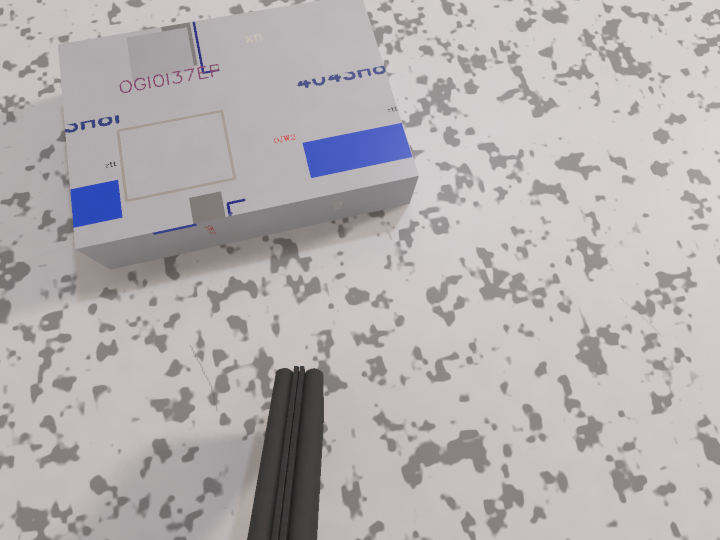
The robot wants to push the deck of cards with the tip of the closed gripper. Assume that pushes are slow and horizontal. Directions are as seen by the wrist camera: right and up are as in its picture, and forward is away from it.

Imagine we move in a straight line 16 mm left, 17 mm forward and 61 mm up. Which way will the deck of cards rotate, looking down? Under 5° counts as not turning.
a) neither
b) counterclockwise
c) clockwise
a

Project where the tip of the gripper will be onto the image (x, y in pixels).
(250, 155)

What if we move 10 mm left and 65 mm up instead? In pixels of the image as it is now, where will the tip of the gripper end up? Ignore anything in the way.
(258, 118)
